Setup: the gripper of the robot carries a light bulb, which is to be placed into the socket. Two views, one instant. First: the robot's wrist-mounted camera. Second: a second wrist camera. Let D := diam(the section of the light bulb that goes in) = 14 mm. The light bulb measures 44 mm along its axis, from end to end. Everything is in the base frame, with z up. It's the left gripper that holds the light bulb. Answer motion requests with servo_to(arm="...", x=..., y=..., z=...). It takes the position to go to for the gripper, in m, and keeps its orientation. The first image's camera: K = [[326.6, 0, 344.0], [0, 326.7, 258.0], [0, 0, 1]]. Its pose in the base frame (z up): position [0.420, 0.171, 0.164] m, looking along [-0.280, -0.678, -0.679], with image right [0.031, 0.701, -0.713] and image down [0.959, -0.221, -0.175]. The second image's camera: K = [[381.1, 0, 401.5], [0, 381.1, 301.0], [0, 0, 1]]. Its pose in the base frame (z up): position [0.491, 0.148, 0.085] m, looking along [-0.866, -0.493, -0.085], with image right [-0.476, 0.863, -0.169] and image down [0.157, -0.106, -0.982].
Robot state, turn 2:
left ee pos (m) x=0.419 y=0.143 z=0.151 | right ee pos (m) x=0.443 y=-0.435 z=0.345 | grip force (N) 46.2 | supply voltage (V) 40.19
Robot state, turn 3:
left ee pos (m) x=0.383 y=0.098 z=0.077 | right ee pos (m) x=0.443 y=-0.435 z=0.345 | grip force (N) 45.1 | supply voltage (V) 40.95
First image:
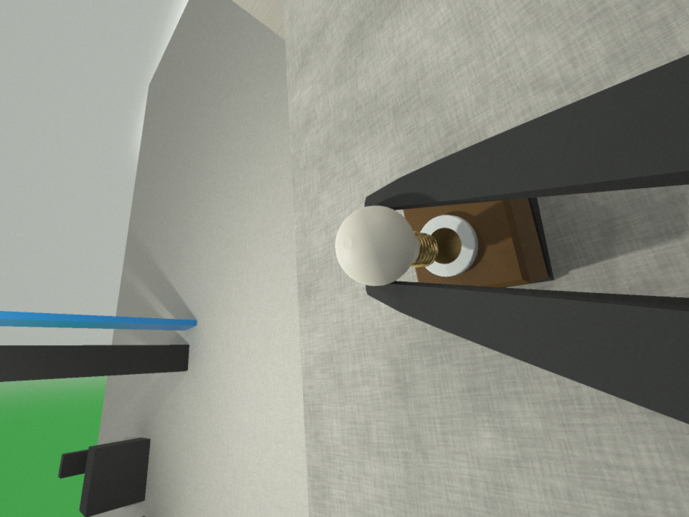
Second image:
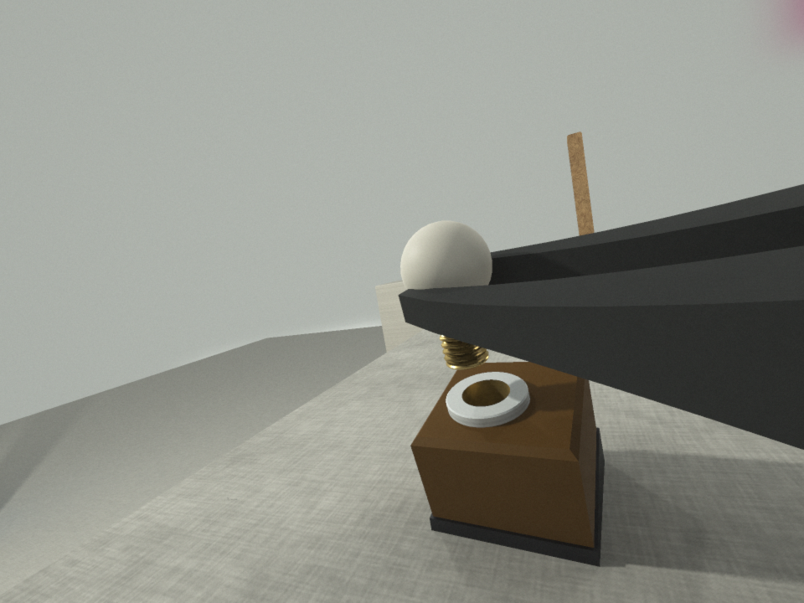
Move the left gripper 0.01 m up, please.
servo_to(arm="left", x=0.383, y=0.098, z=0.087)
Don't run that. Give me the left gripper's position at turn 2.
x=0.419 y=0.143 z=0.151
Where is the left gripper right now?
x=0.383 y=0.098 z=0.077
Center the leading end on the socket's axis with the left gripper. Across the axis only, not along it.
servo_to(arm="left", x=0.382, y=0.101, z=0.077)
